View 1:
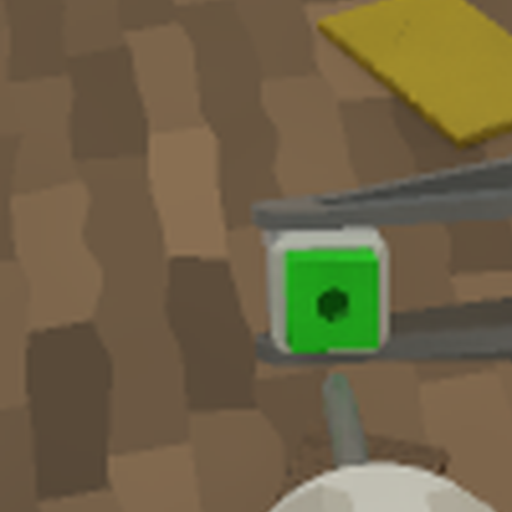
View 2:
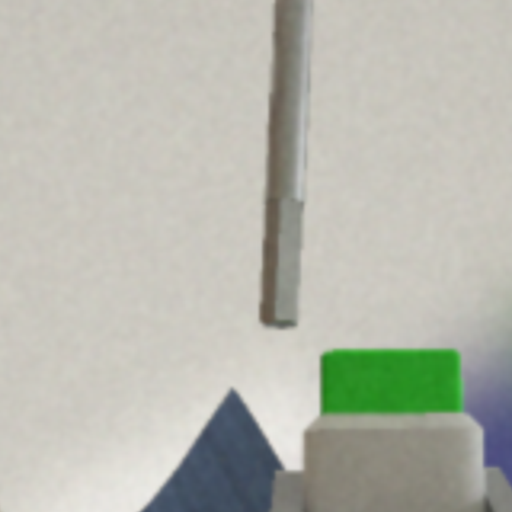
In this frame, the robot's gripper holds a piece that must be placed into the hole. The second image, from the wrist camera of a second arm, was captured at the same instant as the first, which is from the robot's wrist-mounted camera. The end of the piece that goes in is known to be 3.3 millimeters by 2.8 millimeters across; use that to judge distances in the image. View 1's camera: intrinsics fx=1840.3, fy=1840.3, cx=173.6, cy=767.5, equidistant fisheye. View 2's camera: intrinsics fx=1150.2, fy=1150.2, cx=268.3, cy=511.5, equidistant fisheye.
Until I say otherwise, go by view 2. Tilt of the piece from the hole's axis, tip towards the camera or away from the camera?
Towards
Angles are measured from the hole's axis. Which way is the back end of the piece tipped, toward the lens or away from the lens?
Away from the lens
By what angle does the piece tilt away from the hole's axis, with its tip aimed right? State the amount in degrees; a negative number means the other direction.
-3
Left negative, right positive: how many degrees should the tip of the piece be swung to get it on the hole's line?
3°
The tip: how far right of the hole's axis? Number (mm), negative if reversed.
-8.4
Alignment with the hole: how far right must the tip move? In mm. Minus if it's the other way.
+8.4
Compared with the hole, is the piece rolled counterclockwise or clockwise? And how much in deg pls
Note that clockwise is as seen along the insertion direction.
Can't tell exactly from this view: probably between 2° counterclockwise and 38° counterclockwise. I'd look again from closer, or from another side.
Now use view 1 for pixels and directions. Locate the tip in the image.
x=337, y=386
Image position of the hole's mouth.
x=333, y=305
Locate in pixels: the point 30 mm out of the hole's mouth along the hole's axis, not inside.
x=358, y=372
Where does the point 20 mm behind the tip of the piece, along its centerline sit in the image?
x=344, y=425
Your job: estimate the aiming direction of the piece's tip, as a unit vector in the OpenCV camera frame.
[0.05, -0.39, 0.92]
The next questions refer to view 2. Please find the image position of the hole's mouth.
x=386, y=357
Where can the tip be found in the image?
x=278, y=325
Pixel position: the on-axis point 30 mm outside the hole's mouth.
x=374, y=5
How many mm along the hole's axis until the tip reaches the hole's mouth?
2.6 mm
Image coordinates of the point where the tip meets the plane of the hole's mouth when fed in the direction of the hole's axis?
x=279, y=358
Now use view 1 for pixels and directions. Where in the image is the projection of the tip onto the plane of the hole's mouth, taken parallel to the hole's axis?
x=335, y=380
